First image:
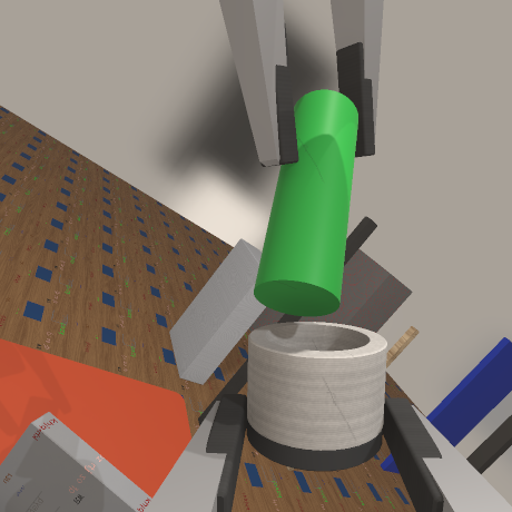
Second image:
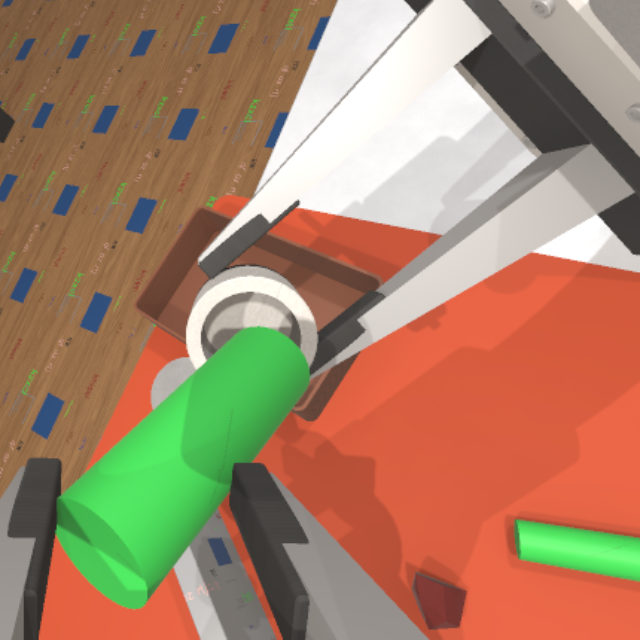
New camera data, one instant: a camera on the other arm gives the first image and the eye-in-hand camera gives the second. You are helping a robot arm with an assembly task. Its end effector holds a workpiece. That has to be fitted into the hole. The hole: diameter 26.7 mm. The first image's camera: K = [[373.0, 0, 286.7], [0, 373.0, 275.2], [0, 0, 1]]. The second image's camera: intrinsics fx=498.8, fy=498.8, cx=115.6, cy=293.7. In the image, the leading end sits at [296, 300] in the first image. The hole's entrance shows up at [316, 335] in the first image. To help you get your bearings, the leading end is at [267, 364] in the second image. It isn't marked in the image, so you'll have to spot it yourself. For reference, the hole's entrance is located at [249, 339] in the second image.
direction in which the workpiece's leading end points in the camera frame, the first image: [-0.16, 0.88, -0.45]
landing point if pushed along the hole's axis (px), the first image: [295, 335]
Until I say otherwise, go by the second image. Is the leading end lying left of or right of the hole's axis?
right
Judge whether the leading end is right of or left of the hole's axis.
right
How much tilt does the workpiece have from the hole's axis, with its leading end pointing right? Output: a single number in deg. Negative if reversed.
31
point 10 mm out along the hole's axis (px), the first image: [318, 297]
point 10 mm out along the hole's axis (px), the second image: [251, 350]
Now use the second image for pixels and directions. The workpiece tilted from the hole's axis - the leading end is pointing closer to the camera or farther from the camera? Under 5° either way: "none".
closer
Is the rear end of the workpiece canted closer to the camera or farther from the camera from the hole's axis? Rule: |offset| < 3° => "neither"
farther
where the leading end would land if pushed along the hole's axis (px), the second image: [264, 353]
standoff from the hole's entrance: 9.2 mm
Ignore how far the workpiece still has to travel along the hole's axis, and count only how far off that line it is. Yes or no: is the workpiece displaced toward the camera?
No
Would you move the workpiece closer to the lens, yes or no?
Yes
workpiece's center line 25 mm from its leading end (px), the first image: [309, 219]
